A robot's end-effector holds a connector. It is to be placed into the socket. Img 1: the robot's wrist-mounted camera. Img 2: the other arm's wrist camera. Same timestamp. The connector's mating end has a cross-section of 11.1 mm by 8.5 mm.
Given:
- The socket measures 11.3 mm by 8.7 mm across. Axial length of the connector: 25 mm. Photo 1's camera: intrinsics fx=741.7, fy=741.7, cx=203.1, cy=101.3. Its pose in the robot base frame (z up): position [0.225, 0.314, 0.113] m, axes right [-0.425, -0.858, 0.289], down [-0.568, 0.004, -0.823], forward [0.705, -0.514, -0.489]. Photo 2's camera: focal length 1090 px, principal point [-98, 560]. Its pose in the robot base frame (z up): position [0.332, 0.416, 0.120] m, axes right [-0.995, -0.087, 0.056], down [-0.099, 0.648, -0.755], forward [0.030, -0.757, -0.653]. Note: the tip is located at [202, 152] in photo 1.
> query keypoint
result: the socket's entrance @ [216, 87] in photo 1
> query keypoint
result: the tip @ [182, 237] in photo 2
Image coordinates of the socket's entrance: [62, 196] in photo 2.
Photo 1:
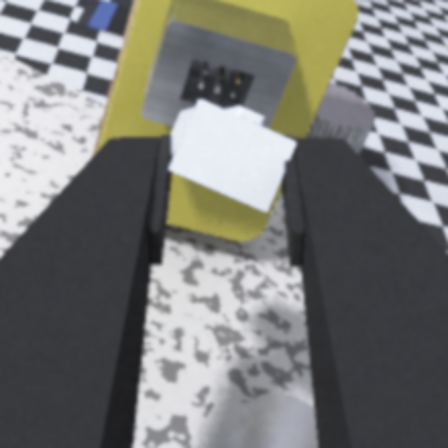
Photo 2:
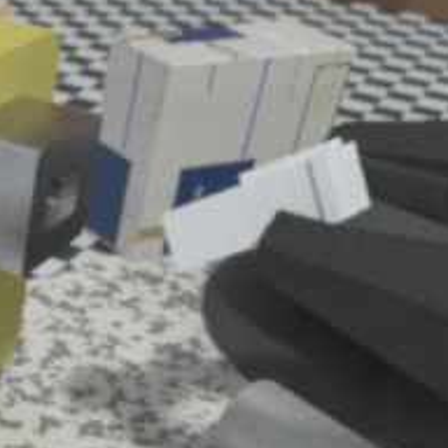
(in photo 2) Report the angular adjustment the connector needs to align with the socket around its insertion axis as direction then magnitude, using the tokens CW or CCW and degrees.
CCW 9
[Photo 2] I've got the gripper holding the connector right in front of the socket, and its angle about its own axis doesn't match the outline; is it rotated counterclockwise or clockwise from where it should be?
It's rotated 9° clockwise from where it should be.
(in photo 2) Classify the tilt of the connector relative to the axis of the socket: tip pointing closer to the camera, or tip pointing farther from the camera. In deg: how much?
farther, 15°
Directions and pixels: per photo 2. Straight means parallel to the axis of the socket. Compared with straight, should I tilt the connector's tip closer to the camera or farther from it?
Closer to the camera.
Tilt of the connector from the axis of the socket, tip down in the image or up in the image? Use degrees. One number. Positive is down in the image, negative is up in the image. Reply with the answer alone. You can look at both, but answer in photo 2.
32
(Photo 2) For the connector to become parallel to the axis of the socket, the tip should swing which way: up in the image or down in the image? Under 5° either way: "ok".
up
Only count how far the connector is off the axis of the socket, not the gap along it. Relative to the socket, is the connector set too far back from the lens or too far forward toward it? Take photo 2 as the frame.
Too far forward toward the lens, 1.9 mm.
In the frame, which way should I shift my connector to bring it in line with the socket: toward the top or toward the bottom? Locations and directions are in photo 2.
top
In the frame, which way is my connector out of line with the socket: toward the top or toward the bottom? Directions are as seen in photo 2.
bottom
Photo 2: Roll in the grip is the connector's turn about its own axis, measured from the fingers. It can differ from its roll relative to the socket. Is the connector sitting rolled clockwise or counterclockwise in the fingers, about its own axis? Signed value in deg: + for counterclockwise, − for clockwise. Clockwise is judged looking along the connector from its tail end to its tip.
-23
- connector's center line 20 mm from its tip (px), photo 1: [226, 155]
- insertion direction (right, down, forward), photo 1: [0.03, -0.50, 0.86]
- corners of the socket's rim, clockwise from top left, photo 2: [50, 180], [82, 159], [73, 211], [42, 234]
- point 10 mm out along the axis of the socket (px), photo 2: [119, 213]
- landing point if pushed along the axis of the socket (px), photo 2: [56, 199]
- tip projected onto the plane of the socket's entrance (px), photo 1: [206, 84]
